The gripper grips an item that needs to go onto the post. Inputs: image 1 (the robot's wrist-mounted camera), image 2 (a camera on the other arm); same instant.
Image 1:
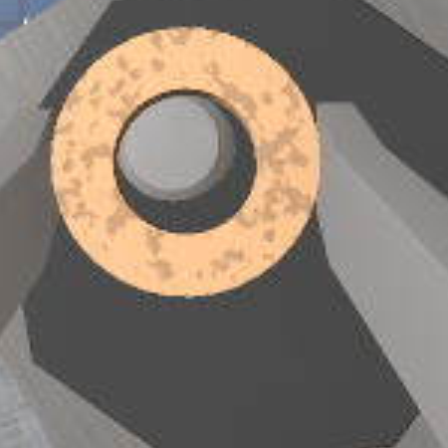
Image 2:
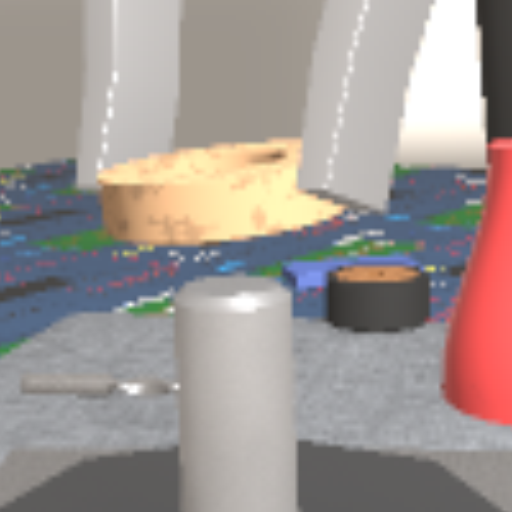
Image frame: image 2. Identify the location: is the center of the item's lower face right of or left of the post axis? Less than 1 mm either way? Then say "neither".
neither
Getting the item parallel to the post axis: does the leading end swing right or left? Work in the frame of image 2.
Left
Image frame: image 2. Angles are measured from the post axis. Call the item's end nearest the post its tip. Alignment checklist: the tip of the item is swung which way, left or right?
right
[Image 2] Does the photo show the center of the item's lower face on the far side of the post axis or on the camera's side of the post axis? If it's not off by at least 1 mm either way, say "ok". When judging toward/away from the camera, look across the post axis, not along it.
Far side
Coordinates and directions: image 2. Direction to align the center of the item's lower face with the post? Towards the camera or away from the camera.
Towards
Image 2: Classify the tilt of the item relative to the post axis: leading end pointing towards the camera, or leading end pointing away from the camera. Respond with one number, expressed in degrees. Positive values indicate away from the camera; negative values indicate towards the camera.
1
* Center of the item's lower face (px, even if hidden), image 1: (187,164)
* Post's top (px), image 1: (171,143)
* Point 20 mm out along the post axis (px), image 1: (162,142)
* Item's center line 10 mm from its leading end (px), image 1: (185,161)
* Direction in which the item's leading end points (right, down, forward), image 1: [0.00, 0.05, 1.00]
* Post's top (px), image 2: (231,285)
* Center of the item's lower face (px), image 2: (226,216)
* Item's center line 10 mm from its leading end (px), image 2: (220,161)
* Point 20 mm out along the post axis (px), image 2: (226,173)
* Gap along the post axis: 11.5 mm
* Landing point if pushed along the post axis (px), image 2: (229,279)
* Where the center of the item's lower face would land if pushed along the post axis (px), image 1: (190,164)
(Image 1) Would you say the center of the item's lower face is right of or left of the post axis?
Right
